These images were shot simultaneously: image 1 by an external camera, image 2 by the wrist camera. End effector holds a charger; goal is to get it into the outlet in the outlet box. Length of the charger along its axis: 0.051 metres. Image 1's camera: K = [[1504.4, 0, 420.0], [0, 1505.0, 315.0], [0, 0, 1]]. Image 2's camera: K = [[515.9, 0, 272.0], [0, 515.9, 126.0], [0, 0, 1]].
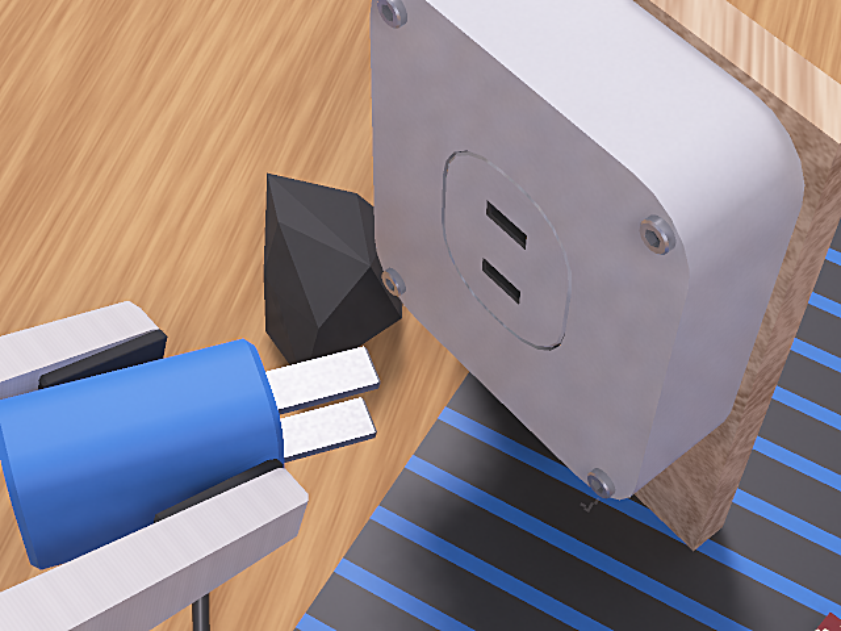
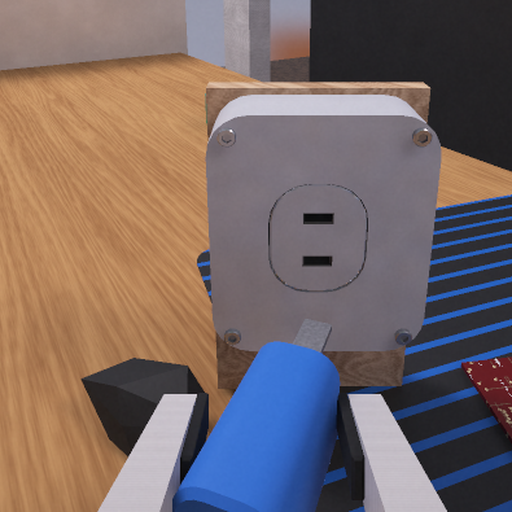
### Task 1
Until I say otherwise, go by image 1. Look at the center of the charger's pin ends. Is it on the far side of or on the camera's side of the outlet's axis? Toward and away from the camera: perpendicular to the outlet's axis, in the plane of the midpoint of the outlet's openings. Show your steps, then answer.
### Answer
Image 1: tip at x=372, y=392, outlet at x=503, y=253
Image 2: tip at x=317, y=347, outlet at x=317, y=240
Let g be the gap along the axis, d the offset away from image 1's camera, and s the offset downward in image 1
s ≈ 5.4 mm
In image 1 it looks 26.2 mm out along the axis: 0.9 g + 0.44 d - 0.01 s = 26.2
In image 2 it looks -4.0 mm across the axis (right is positive): -0.6 d + 0.8 s = -4.0
Solving: g = 22.4 mm, d = 13.9 mm
=> Far side

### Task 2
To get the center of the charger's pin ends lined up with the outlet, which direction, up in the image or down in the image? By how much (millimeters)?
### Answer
Up, 5.4 mm

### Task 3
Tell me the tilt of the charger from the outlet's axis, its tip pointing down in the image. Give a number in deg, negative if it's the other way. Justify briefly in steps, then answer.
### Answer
Tip at x=372, y=392
50 mm back along its center line: x=14, y=488
If it were straight, that would be at x=69, y=604
The difference has a component of 127.9 px up in the image
At about 7.68 px/mm, that's 127.9 / 7.68 = 16.7 mm
Its tail end leans asin(16.7 / 50) = 20° that way, so its tip points down in the image
=> 20

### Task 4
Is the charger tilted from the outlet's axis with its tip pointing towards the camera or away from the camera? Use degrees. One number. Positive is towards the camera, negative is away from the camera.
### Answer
7

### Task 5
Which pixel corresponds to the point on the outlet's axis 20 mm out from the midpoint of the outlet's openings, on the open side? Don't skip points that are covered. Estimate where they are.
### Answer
x=391, y=330

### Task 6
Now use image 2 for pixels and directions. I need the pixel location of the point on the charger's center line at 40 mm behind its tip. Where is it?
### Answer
x=251, y=503

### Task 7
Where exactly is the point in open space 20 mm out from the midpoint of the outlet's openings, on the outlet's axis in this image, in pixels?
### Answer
x=325, y=285

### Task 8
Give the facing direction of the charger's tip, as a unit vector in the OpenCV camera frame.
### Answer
[0.35, -0.23, 0.91]

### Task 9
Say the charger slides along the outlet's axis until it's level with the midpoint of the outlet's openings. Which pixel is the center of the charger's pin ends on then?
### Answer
x=310, y=288

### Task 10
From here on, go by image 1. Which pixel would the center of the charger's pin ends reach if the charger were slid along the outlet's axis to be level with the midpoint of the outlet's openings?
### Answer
x=491, y=309
